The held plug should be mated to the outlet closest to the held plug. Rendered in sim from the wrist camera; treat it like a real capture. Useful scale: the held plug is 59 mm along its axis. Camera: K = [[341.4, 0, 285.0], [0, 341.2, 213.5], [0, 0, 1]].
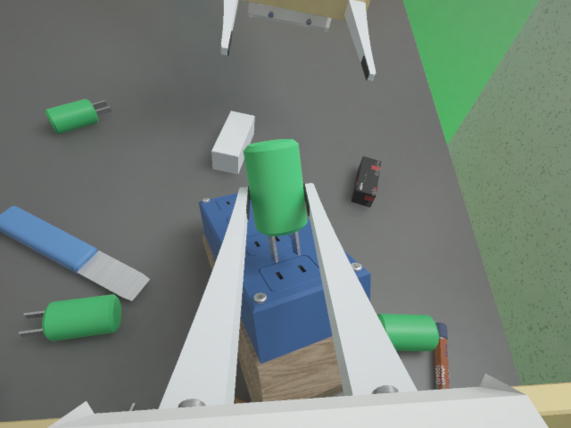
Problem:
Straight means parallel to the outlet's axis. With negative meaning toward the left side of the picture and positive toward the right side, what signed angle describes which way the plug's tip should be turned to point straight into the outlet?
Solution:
-2°

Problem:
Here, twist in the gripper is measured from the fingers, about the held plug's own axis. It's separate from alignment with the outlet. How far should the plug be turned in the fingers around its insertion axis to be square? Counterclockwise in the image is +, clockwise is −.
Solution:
-23°

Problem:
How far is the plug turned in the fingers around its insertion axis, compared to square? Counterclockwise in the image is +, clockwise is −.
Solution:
23°

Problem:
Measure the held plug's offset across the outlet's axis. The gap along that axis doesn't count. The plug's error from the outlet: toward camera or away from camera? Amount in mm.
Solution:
Away from camera, 3.5 mm.

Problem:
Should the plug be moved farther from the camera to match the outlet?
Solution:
No

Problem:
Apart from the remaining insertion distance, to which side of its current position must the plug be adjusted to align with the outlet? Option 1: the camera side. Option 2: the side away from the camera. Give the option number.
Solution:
1

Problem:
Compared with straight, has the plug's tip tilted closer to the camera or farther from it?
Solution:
Closer to the camera.

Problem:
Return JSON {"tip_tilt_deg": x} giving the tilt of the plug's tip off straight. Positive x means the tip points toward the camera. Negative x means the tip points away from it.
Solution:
{"tip_tilt_deg": 8}

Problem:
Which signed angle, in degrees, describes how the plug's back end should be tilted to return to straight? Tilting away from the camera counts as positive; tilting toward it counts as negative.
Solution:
-8°

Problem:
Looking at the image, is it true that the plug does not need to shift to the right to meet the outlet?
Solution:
No
